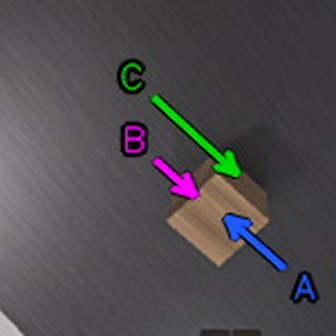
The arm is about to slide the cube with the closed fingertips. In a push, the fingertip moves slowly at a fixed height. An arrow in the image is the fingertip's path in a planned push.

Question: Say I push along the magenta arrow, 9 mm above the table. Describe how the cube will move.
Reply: It slides, and turns counterclockwise by about 10° (seen from above).
